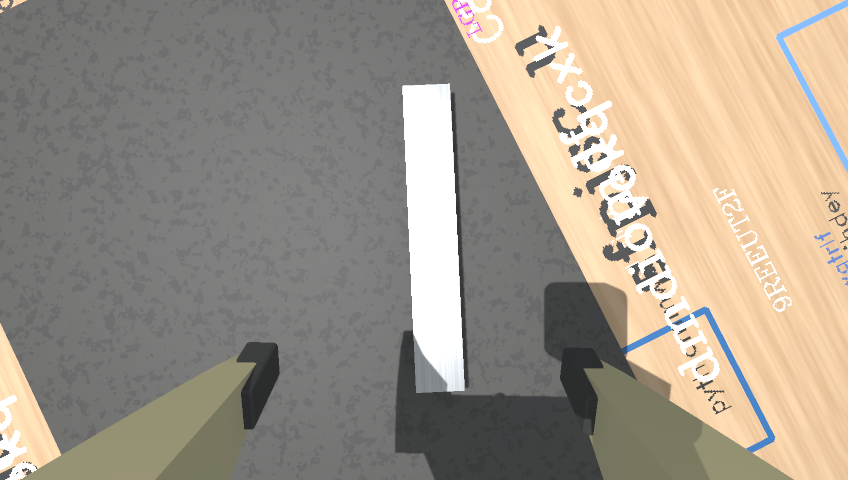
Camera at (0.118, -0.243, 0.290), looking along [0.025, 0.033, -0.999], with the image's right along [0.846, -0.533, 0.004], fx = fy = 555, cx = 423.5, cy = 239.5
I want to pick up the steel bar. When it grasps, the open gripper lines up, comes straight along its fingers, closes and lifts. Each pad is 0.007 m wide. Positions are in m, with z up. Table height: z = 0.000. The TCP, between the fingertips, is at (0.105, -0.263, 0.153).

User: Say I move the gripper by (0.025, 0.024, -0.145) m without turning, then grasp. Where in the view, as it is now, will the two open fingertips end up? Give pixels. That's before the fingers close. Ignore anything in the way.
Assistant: (369, 242) and (504, 244)

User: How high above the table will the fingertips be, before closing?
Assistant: 0.008 m

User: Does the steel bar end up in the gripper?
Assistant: Yes.

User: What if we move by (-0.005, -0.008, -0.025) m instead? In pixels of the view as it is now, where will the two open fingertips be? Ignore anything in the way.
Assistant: (300, 376) and (538, 380)

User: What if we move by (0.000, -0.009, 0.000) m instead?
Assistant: (298, 390) and (580, 395)

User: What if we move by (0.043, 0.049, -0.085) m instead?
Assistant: (360, 161) and (531, 164)

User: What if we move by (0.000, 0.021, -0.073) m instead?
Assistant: (299, 277) and (482, 281)

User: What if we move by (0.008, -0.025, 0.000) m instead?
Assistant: (360, 430) and (643, 435)

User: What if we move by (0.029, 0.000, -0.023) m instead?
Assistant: (384, 291) and (623, 295)

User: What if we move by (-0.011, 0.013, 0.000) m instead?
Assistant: (211, 338) and (492, 343)
